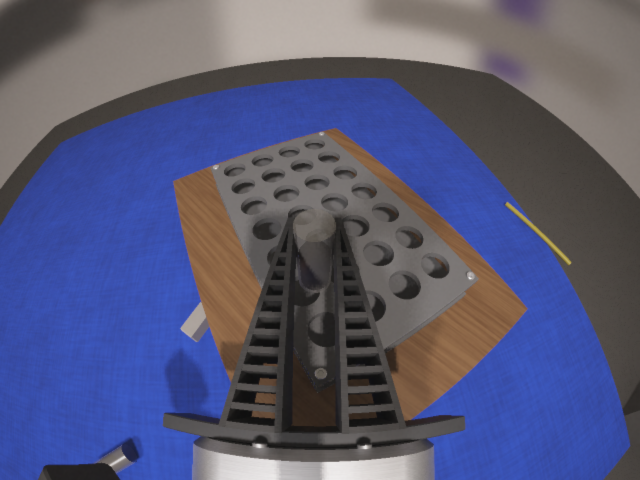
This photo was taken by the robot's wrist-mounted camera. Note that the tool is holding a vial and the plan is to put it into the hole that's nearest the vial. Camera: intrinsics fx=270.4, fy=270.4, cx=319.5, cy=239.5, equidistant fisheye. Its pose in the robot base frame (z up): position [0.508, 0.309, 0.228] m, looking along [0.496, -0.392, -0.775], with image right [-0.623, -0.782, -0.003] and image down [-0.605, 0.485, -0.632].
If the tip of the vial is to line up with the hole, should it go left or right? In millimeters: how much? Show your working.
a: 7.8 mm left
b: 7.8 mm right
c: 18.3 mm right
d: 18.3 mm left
Bottom at (314, 279), hole at (302, 290)
Gap along the axis ≈ 10.2 mm
Pushed straight in, it lands at (315, 287)
Its miss has a component of 12.7 px right
Scale that way ≈ 1.62 px/mm
Offset = 12.7 / 1.62 = 7.8 mm
Answer: a
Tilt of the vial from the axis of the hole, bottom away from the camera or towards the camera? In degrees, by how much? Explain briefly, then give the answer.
Bottom at (314, 279)
30 mm back along its center line: (314, 250)
If it were straight, that would be at (313, 248)
The difference has a component of 2.1 px towards the camera
At about 1.61 px/mm, that's 2.1 / 1.61 = 1.3 mm
Its rear end leans asin(1.3 / 30) = 2° that way, so its bottom points away from the camera
Answer: away, 2 degrees
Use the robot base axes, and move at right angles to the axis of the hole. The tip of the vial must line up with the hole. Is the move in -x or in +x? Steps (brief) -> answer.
Move right ≈ -7.8 mm, along [-0.55, -0.83, 0.00]
Move away from the camera ≈ -1.1 mm, along [0.83, -0.55, 0.00]
x: -7.8 × -0.55 + -1.1 × 0.83 = 3.4 mm
Answer: +x
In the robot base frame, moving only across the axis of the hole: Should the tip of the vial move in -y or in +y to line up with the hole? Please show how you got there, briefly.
Move right ≈ -7.8 mm, along [-0.55, -0.83, 0.00]
Move away from the camera ≈ -1.1 mm, along [0.83, -0.55, 0.00]
y: -7.8 × -0.83 + -1.1 × -0.55 = 7.1 mm
Answer: +y
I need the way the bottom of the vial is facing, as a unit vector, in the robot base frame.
[0.04, -0.01, -1.00]
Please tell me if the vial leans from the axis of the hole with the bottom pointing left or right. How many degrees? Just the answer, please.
left, 1 degree
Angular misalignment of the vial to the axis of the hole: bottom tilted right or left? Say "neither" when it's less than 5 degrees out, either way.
neither
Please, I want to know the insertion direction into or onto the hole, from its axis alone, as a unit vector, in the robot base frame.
[0.00, 0.00, -1.00]
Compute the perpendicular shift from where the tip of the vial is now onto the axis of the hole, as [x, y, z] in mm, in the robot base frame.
[3.4, 7.1, 0.0]
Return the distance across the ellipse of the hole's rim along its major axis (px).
35 px
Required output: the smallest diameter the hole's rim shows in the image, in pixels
31 px
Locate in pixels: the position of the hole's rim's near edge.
(303, 306)
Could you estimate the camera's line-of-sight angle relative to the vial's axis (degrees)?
28 degrees
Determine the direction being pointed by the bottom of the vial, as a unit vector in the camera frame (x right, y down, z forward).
[-0.01, 0.60, 0.80]
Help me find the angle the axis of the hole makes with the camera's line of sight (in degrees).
29 degrees
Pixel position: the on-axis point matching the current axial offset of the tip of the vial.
(301, 282)
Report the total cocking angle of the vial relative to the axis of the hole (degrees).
3 degrees
